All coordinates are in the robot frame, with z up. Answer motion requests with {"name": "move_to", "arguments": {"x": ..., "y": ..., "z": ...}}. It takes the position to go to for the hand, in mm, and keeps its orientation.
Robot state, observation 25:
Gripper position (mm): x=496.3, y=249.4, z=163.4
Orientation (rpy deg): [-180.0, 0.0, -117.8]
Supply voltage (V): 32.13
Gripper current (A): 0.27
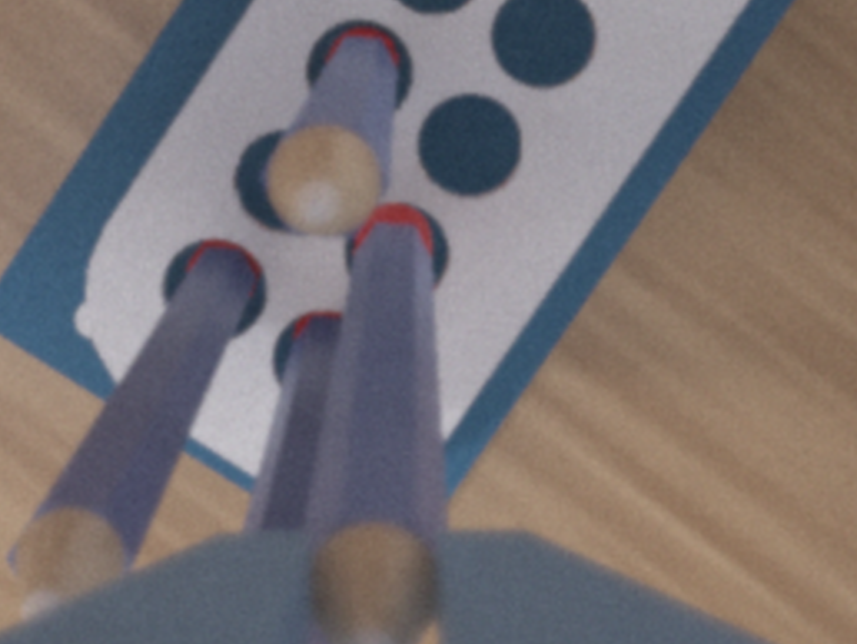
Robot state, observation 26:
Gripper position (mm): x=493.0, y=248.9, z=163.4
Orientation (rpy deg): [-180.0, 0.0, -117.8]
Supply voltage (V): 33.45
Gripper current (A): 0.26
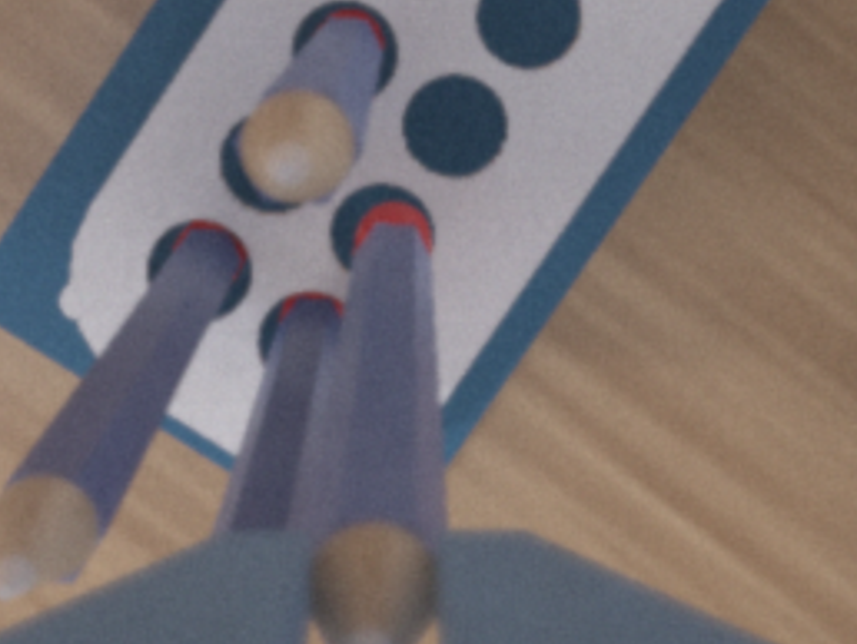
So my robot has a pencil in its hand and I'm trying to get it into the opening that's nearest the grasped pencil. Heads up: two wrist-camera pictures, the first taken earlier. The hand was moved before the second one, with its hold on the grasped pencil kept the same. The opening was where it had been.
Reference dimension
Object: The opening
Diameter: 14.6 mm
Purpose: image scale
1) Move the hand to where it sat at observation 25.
{"name": "move_to", "arguments": {"x": 496.3, "y": 249.4, "z": 163.4}}
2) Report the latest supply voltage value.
33.45 V
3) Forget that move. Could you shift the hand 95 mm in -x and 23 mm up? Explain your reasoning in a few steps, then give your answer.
Now at x=493.0, y=248.9, z=163.4
Move by x=-95.0, y=0.0, z=23.0
x: 493.0 - 95.0 = 398.0
y: 248.9 + 0.0 = 248.9
z: 163.4 + 23.0 = 186.4
Final answer: {"name": "move_to", "arguments": {"x": 398.0, "y": 248.9, "z": 186.4}}
